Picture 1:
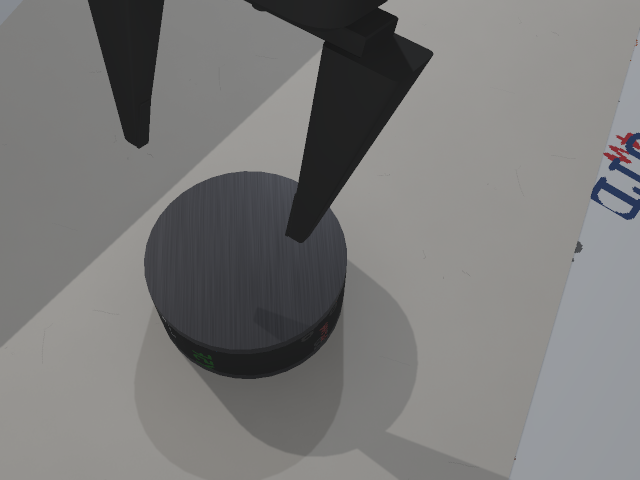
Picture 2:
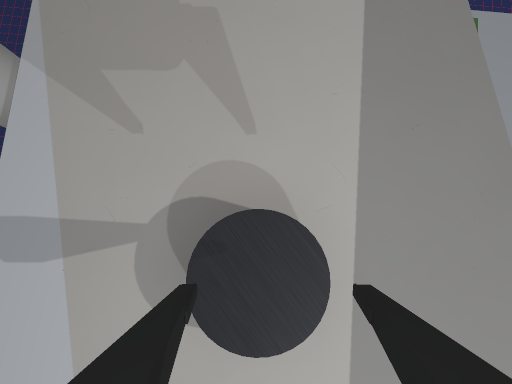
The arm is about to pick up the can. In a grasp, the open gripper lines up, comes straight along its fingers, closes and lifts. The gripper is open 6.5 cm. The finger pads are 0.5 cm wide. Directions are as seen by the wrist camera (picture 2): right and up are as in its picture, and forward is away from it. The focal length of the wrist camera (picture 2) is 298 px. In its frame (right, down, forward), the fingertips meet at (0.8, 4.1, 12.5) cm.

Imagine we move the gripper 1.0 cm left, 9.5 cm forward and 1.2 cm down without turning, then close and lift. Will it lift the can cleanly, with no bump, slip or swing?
No

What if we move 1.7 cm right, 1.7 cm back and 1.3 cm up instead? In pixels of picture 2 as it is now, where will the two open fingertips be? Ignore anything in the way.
(235, 269) and (413, 269)

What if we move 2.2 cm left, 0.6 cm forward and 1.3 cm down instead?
(150, 314) and (298, 314)

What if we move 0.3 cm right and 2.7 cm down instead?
(205, 352) and (359, 351)

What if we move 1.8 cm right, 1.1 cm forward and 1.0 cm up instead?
(242, 259) and (384, 259)

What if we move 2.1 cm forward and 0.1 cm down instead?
(205, 275) and (338, 276)

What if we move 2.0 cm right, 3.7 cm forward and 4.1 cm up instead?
(248, 189) and (367, 190)

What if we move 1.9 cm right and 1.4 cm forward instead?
(243, 279) and (383, 279)
